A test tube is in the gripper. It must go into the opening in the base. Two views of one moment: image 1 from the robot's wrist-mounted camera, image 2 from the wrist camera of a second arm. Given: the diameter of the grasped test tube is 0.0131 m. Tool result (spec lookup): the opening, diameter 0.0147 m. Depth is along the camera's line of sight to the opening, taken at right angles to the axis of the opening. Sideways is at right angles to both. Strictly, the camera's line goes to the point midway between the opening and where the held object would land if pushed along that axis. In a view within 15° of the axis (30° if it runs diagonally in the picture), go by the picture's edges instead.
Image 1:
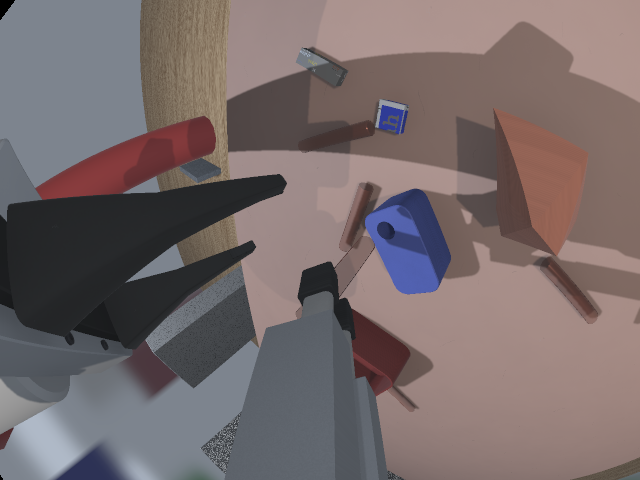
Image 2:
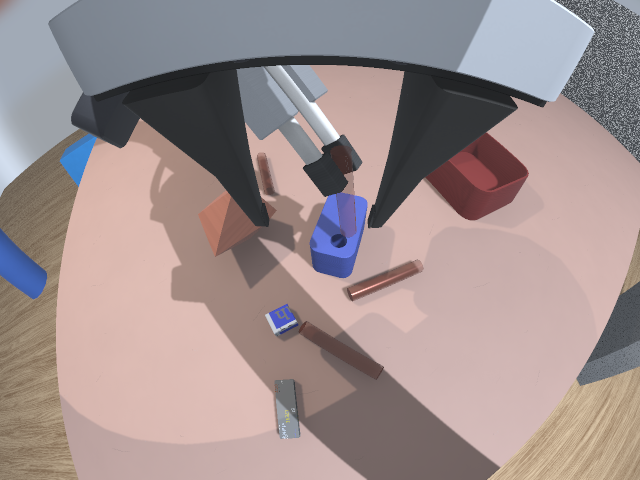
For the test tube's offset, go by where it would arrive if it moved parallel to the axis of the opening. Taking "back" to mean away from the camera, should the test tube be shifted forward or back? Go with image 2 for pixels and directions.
back
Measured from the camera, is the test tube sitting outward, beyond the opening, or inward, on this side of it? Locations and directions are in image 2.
Inward
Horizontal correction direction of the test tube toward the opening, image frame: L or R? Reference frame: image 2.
L
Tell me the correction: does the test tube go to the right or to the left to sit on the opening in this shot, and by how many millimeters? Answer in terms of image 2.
To the left, 7.9 millimeters
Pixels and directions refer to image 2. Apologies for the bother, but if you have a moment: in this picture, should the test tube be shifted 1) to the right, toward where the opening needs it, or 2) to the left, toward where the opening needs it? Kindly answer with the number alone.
2
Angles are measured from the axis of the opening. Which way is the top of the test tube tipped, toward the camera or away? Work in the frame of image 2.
away
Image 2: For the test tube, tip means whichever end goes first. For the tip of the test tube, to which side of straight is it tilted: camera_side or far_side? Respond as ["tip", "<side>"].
["tip", "camera_side"]
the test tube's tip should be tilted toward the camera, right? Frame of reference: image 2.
no
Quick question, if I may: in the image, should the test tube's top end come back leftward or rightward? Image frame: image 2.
It should come back 6° rightward.
